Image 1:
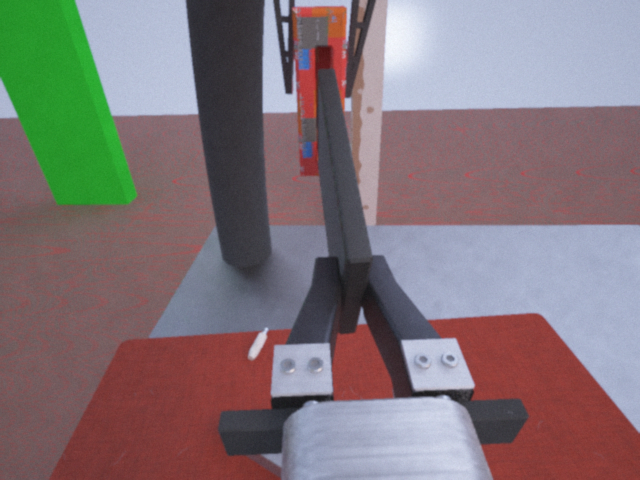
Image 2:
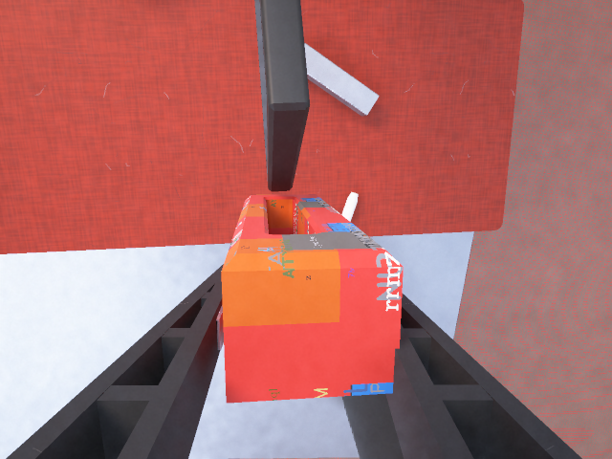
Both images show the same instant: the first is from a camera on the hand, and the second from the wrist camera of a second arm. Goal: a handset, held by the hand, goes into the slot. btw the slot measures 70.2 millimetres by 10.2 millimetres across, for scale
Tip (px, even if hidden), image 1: (325, 122)
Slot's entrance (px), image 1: (324, 109)
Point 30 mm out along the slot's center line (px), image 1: (326, 125)
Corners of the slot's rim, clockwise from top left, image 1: (314, 46), (332, 46), (332, 162), (317, 163)
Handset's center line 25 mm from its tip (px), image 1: (329, 151)
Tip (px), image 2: (283, 161)
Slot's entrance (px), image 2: (284, 209)
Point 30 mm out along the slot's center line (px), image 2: (283, 101)
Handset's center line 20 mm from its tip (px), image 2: (278, 97)
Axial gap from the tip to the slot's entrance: 13.6 mm
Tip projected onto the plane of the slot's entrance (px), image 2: (284, 208)
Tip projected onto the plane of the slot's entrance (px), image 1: (324, 116)
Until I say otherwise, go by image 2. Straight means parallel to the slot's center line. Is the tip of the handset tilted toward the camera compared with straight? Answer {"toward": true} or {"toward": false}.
{"toward": true}
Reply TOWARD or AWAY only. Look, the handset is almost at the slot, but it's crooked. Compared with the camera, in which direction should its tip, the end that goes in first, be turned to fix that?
AWAY
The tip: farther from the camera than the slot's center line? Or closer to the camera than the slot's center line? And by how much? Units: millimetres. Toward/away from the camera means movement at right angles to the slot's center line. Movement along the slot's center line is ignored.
3.8 mm farther
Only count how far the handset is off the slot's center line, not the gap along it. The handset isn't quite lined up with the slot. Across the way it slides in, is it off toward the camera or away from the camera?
away
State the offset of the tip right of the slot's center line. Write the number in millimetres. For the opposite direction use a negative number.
-0.2
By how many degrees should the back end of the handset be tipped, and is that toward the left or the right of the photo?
4°, toward the right.
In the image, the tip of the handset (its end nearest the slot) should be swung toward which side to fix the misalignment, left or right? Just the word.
left
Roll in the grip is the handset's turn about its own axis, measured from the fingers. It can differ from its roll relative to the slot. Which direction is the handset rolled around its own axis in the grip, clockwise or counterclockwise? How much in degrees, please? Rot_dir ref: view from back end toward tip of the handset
1 degree clockwise
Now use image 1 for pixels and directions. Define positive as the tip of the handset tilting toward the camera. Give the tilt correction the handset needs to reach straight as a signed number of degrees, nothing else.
-20
